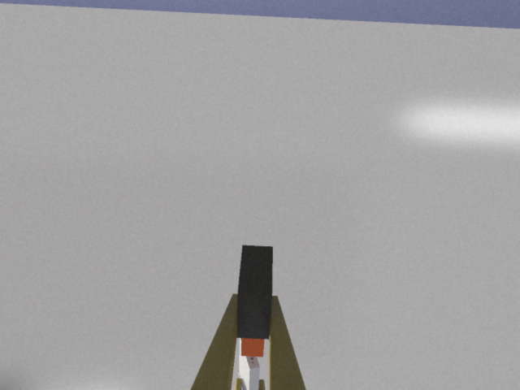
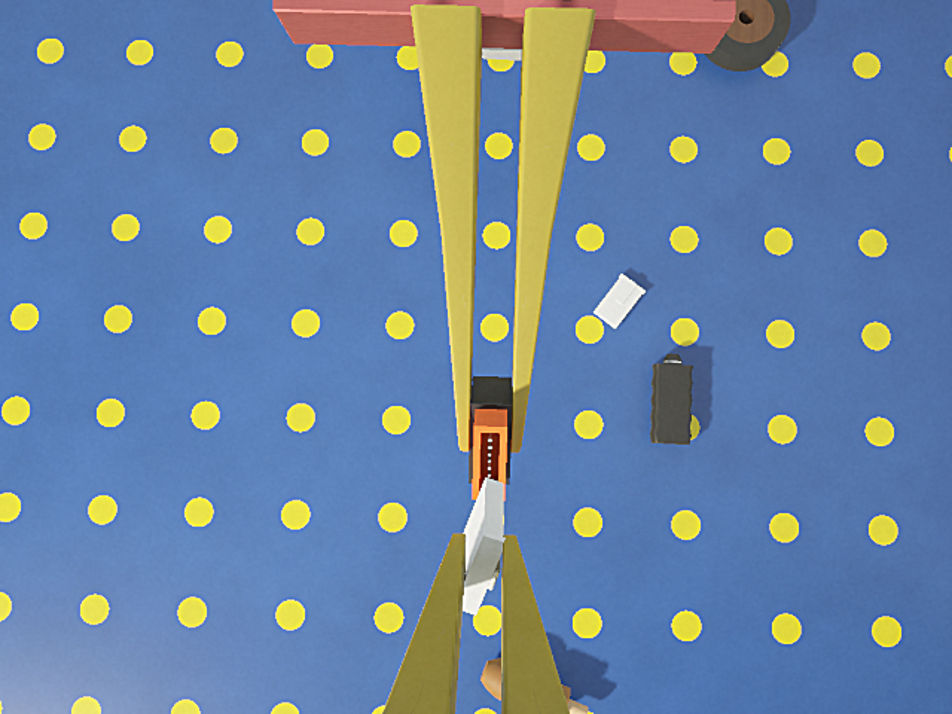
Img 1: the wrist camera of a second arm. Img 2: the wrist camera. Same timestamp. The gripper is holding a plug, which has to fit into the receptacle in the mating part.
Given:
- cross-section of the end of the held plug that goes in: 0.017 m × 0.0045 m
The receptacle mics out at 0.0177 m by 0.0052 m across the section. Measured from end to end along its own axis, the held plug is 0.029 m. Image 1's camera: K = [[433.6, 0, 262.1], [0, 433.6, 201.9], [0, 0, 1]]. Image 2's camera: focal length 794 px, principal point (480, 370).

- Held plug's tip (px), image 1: (249, 350)
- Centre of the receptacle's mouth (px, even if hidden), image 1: (253, 333)
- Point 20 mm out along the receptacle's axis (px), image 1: (251, 363)
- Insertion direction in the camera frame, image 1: [0.04, -0.81, -0.58]
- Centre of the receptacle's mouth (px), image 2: (489, 464)
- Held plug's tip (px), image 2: (482, 509)
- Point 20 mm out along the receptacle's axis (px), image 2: (488, 498)
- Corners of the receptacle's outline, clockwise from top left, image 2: (480, 432), (500, 433), (498, 494), (478, 494)
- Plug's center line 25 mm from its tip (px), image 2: (480, 564)
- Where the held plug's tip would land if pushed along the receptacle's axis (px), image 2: (484, 478)
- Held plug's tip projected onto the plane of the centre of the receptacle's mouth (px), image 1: (250, 325)
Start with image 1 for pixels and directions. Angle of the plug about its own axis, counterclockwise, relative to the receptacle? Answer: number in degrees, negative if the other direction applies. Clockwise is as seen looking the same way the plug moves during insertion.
-18
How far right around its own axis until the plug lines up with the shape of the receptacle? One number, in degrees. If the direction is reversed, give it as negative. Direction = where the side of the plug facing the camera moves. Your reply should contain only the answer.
-18
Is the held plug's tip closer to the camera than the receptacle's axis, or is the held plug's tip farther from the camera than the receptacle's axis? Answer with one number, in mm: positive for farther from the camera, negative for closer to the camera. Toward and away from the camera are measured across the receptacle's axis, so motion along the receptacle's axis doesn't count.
4.3
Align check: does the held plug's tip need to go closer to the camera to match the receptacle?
Yes
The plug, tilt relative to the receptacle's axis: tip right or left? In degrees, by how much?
0 degrees
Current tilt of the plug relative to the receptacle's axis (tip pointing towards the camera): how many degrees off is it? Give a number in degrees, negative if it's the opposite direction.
0
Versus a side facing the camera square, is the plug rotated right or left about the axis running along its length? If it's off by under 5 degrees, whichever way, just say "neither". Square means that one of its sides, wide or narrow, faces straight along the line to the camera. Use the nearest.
Right
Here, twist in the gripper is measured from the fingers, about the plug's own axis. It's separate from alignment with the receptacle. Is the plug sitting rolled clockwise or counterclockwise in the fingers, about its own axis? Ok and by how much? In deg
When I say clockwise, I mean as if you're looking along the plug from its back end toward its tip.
Clockwise, 18 degrees
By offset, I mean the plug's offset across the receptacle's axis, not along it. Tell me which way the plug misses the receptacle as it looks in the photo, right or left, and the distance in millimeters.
Left, 1.3 millimeters
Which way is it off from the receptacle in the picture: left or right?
Left
